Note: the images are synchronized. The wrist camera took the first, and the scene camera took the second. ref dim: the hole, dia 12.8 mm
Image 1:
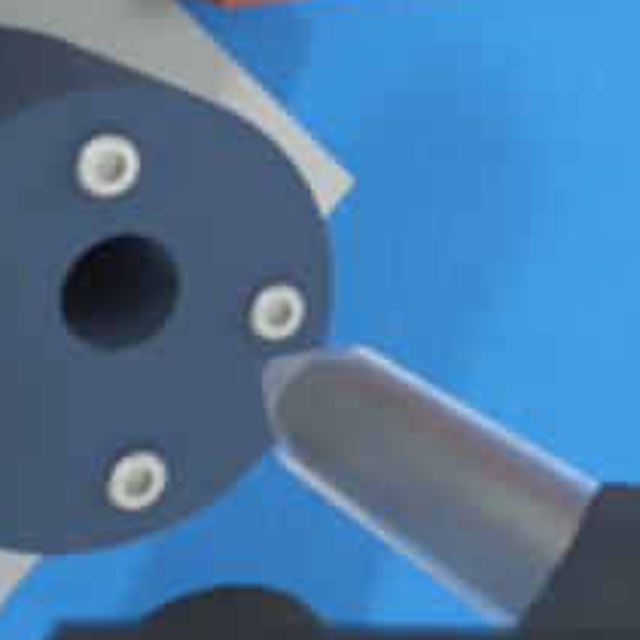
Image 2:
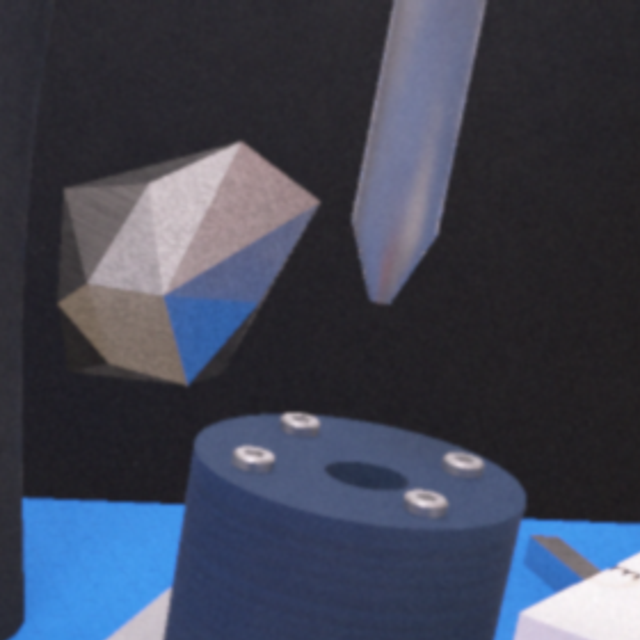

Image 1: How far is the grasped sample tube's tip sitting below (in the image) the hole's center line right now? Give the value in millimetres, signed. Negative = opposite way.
1
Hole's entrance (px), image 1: [121, 292]
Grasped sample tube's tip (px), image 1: [276, 373]
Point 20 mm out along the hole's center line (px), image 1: [208, 350]
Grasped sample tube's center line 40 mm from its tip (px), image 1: [531, 541]
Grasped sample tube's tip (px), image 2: [379, 300]
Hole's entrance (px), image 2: [366, 475]
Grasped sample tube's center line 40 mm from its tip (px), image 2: [435, 22]
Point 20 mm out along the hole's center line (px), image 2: [391, 349]
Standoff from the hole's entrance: 27 mm
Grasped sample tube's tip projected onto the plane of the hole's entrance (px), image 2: [346, 474]
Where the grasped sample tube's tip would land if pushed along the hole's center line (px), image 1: [151, 293]
